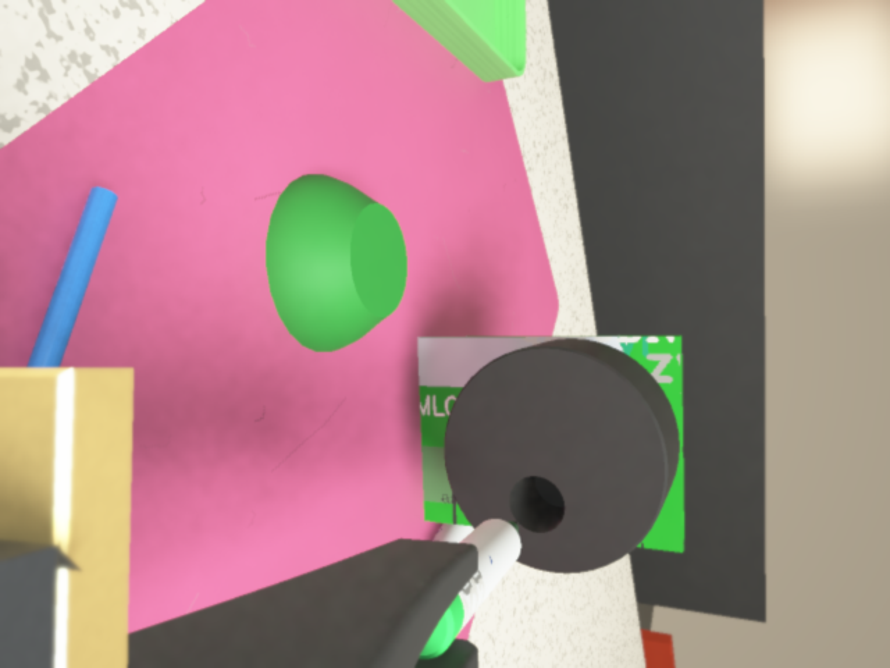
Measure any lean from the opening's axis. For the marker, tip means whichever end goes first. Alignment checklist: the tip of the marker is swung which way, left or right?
left

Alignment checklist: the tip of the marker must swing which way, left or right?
right

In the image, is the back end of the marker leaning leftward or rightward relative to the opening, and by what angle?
Rightward, 7°

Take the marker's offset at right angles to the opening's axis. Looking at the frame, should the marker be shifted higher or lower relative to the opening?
Higher

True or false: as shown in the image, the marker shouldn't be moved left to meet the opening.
True

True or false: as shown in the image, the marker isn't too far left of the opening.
False

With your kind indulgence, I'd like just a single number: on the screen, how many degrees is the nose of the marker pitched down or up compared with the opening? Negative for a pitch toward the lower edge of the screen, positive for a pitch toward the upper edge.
-7°

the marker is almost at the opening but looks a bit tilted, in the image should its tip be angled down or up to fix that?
its tip should be angled up.
